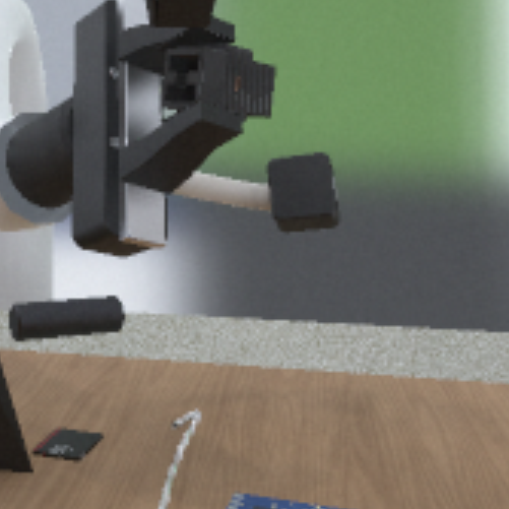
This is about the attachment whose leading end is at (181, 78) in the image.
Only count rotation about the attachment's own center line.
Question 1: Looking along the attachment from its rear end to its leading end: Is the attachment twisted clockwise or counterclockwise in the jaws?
Counterclockwise
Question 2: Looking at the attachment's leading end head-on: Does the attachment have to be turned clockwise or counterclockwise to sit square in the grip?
Counterclockwise
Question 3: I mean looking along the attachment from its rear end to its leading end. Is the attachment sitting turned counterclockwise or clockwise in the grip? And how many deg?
23 degrees counterclockwise
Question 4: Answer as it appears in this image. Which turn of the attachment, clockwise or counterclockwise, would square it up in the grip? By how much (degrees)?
23 degrees counterclockwise
